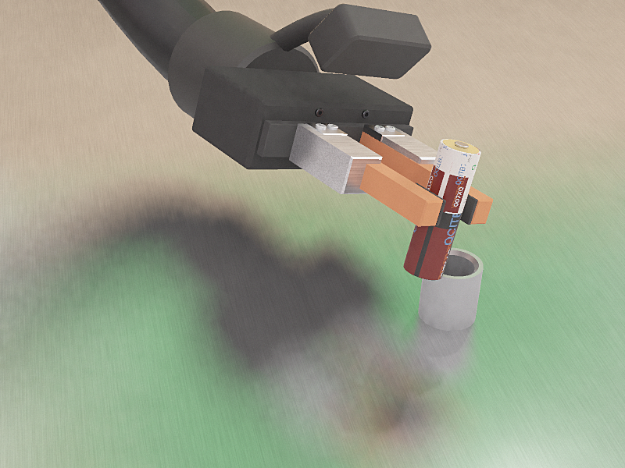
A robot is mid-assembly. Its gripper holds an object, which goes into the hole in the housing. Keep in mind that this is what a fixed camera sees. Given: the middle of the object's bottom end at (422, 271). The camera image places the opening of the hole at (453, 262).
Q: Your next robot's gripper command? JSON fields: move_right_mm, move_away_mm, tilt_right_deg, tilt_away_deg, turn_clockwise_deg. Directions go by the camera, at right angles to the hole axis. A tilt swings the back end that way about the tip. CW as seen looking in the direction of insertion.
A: {"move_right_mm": 15.6, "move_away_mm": 19.6, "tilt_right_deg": -9, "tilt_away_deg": -12, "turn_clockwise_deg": 0}
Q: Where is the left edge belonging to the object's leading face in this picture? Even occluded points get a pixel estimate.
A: (403, 266)
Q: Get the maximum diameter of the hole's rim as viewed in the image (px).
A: 42 px
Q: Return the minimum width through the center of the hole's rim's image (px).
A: 22 px
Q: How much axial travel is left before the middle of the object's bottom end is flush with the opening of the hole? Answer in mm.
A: 4 mm
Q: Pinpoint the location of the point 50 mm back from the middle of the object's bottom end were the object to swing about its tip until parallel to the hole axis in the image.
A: (433, 187)
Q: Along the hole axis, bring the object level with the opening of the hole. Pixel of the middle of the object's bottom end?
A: (421, 278)
